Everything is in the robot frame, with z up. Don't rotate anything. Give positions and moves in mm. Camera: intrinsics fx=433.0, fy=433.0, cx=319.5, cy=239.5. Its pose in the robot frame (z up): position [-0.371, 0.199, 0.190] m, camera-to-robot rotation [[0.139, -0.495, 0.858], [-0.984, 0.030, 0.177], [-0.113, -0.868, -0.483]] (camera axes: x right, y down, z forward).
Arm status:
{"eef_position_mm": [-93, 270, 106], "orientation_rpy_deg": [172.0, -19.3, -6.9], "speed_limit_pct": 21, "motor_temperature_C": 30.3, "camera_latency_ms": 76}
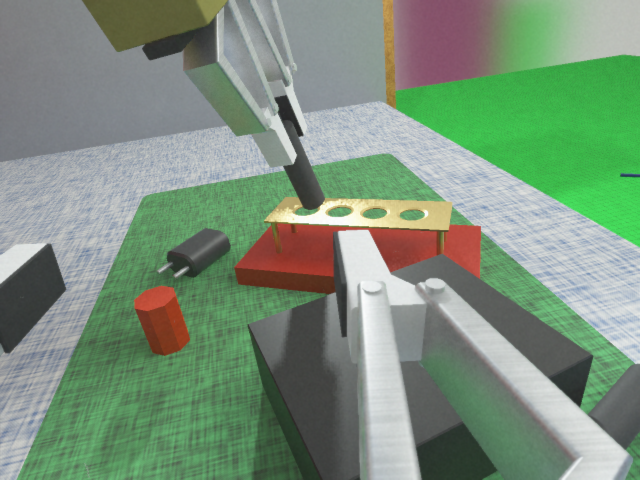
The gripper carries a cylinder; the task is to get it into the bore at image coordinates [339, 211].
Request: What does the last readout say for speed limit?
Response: 21%
